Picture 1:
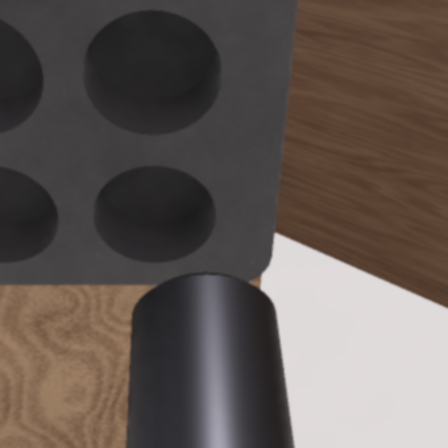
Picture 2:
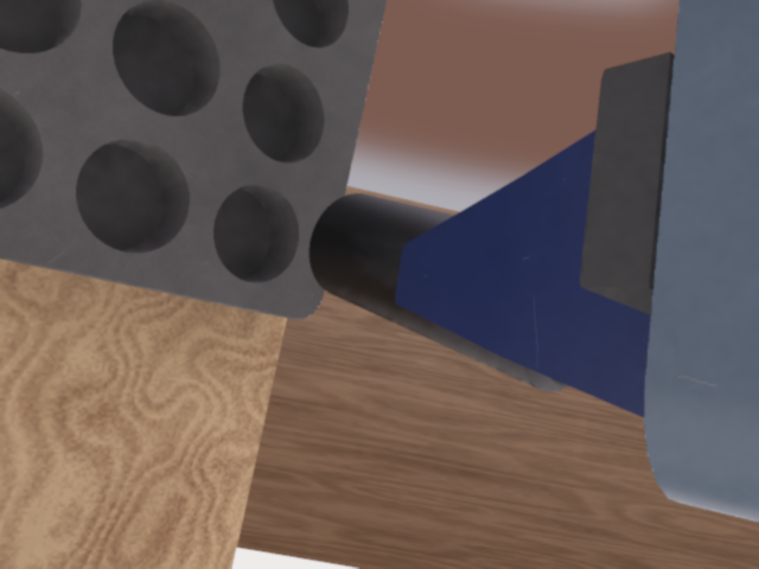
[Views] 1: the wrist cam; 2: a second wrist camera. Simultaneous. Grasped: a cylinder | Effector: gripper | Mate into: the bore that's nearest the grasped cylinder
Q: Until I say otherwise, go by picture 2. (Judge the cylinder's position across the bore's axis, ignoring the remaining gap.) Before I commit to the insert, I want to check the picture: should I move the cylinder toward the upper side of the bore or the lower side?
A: Move it toward the upper side in the picture.
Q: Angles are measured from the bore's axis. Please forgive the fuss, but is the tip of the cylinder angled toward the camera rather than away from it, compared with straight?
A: No
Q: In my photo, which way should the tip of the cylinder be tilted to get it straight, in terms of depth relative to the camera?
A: Toward the camera
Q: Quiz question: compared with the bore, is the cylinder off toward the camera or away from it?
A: Away from it
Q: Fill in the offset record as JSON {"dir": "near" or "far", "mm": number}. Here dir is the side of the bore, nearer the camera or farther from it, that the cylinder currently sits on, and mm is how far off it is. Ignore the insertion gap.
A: {"dir": "far", "mm": 8.6}
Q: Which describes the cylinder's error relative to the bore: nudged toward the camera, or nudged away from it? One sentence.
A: It's nudged away from the camera.
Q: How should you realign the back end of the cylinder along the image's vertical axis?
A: Tilt it up
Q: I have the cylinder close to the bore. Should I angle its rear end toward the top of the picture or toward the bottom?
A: Top
